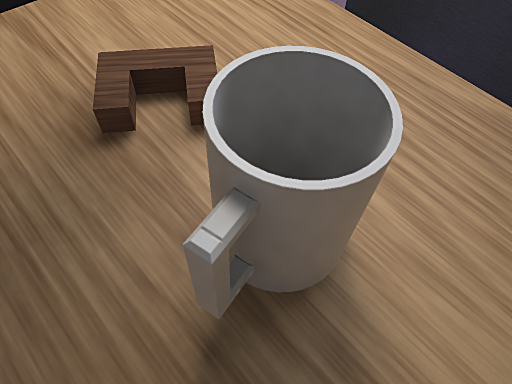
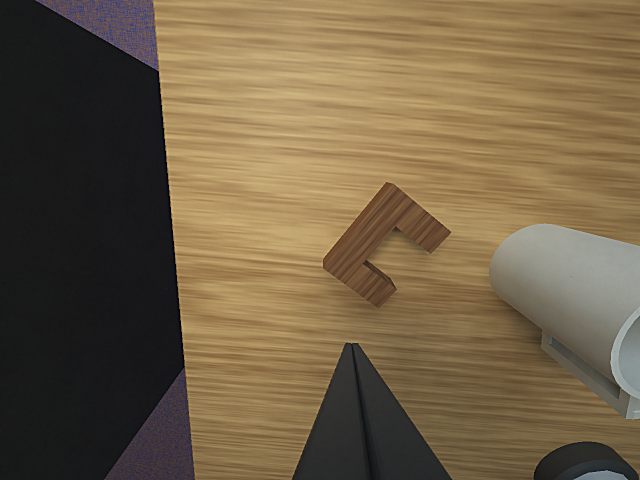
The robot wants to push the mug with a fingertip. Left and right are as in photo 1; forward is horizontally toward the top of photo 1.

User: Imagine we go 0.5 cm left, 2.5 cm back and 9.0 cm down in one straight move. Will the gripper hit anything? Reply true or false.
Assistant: false
